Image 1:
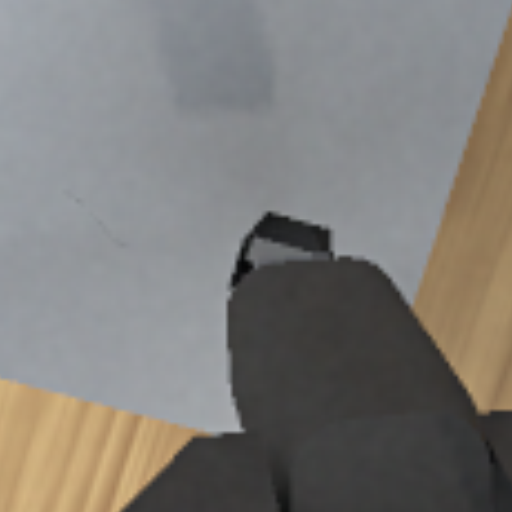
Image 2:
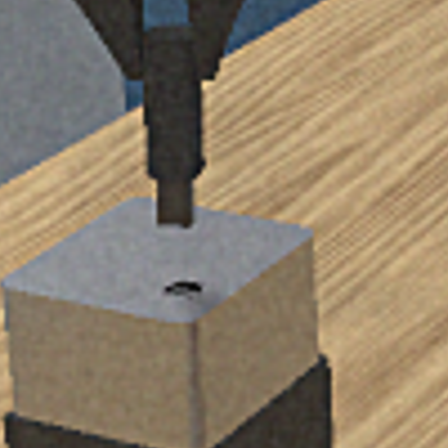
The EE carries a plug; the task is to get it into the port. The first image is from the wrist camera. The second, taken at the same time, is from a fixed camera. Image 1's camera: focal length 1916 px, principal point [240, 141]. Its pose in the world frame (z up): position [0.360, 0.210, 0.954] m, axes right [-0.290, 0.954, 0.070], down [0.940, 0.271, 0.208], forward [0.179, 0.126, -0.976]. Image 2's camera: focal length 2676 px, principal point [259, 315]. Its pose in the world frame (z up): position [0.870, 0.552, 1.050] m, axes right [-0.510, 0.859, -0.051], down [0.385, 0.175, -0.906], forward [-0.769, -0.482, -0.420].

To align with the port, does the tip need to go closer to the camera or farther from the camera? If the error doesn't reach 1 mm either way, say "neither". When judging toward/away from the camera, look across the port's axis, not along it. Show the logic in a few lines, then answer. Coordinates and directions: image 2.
Image 2: tip at [177, 221], port at [184, 288]
Image 1: tip at [294, 300], port at [286, 260]
Let g be the gap along the axis, d the offset away from image 2's camera, and s the offset to the right in image 2
s ≈ -0.5 mm
In image 2 it looks 15.5 mm out along the axis: 0.91 g + 0.41 d = 15.5
In image 1 it looks 3.2 mm out along the axis: 0.28 g - 0.96 d + 0.03 s = 3.2
Solving: g = 16.4 mm, d = 1.4 mm
Final answer: closer

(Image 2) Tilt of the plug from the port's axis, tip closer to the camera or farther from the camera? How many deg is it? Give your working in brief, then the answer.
If it were straight, the plug would be seen about 67° from end-on
It's seen about 69° from end-on
Its back end leans 69 - 67 = 2° farther from the camera, so its tip points closer to the camera
Final answer: 2° closer

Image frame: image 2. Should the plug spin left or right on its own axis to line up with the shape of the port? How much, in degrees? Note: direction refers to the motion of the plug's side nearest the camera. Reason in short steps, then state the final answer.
Across its tip, its midline runs from [160, 220] to [194, 222]
Matched to the port, that would run from [163, 218] to [192, 224]
So it's rolled about 20° right
Final answer: 20° left
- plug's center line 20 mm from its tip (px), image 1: [329, 376]
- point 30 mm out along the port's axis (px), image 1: [325, 373]
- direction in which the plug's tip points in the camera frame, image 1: [-0.09, -0.18, 0.98]
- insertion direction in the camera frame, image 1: [-0.07, -0.21, 0.98]
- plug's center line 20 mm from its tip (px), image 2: [174, 139]
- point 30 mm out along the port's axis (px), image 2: [176, 168]
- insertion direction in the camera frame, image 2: [0.05, 0.91, 0.42]
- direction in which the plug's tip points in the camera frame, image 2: [0.02, 0.92, 0.40]
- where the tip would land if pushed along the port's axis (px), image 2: [182, 286]
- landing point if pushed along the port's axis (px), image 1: [275, 246]

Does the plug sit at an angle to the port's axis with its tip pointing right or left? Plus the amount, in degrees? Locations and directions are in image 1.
2° left
